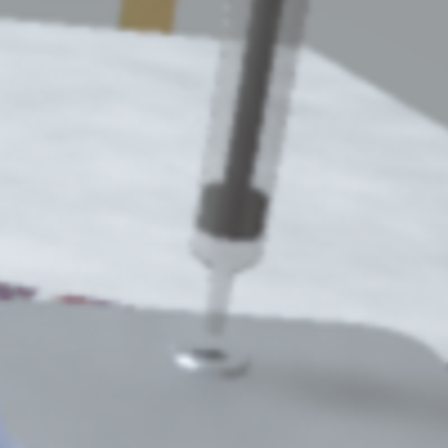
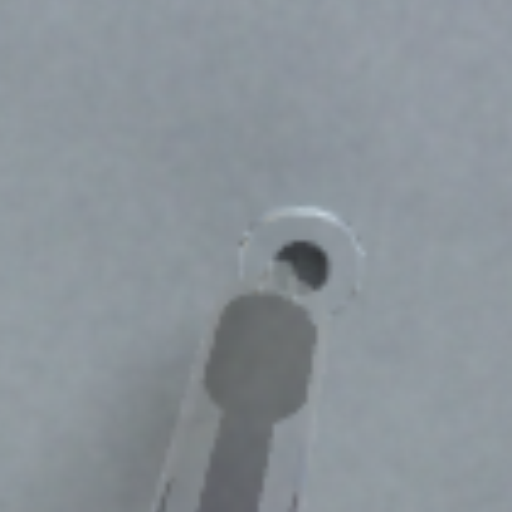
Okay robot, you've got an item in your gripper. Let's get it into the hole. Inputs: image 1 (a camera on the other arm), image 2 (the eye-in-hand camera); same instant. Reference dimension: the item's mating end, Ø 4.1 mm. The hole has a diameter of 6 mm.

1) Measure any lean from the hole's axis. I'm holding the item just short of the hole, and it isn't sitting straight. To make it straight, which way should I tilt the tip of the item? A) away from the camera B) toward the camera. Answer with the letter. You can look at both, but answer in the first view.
B
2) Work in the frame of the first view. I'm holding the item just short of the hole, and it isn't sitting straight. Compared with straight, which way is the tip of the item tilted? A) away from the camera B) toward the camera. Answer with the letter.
A
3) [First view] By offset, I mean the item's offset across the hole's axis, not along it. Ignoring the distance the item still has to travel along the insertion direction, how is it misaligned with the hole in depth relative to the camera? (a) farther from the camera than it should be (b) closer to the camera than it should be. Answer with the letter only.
b
